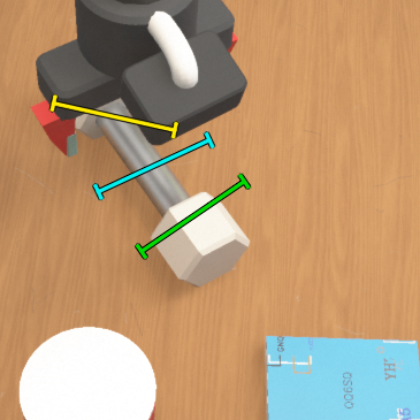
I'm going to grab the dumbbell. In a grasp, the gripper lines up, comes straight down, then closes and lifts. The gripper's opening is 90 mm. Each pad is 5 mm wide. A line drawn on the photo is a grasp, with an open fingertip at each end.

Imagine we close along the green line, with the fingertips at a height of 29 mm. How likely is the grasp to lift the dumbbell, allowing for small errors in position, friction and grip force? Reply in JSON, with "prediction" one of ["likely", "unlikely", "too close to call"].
{"prediction": "unlikely"}
